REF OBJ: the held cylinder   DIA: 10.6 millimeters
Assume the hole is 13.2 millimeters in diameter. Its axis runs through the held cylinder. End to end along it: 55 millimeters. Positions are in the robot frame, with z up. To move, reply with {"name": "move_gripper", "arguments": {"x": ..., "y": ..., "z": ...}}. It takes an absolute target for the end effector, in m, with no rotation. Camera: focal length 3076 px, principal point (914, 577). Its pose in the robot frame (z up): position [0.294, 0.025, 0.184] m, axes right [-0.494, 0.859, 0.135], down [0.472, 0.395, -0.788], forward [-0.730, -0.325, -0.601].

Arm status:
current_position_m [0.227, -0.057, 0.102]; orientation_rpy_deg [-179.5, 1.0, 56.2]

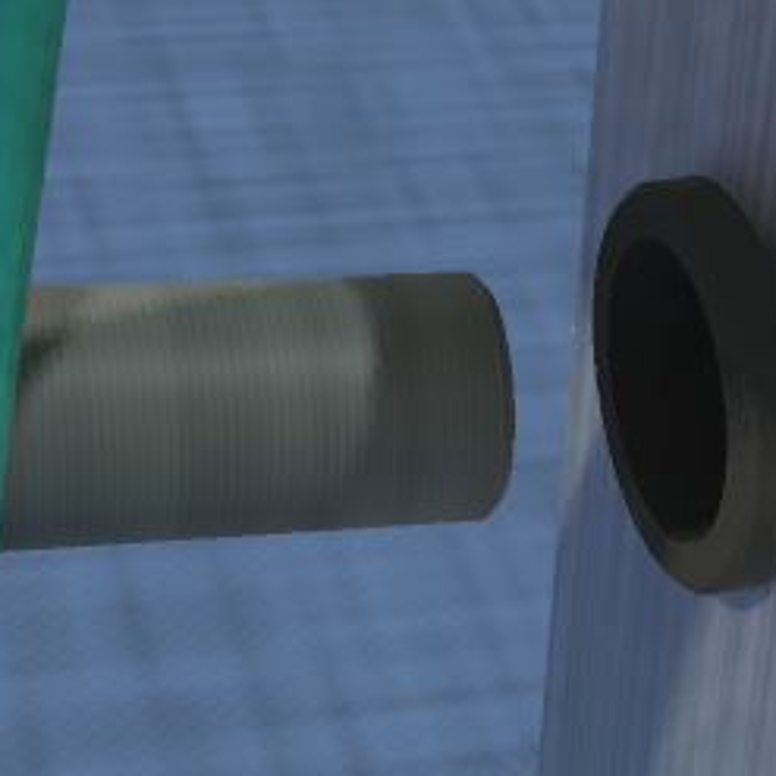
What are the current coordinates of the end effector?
[0.227, -0.057, 0.102]
